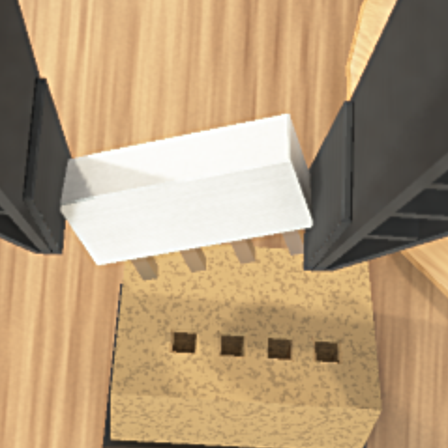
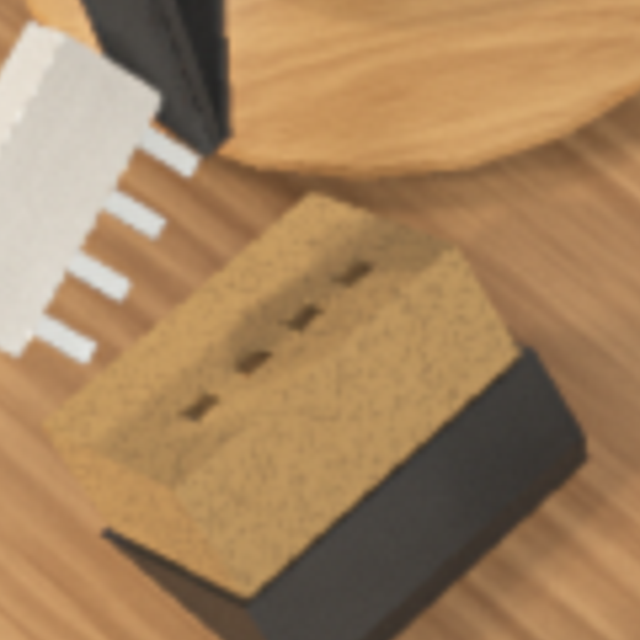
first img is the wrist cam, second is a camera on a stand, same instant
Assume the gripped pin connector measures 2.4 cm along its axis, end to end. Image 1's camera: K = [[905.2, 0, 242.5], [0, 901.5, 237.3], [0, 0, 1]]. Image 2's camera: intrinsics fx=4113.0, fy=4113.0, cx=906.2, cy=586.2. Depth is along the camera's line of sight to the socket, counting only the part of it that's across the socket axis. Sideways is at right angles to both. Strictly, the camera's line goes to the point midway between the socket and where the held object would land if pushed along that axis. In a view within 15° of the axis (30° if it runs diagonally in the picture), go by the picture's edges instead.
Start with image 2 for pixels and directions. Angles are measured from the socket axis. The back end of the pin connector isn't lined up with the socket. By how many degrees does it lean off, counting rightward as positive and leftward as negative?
-22°
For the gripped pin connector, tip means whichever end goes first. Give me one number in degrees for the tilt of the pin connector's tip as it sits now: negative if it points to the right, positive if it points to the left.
-22°
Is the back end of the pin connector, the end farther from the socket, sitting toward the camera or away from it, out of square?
Toward the camera
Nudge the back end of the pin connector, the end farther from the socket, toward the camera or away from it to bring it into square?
Away from it
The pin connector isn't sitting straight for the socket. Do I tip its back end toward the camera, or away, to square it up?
Away
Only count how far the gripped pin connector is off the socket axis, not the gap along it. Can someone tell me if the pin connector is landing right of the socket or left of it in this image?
It's landing left of it.
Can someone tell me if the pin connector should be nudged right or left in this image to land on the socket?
It should be nudged right.
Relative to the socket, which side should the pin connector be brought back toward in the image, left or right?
Right
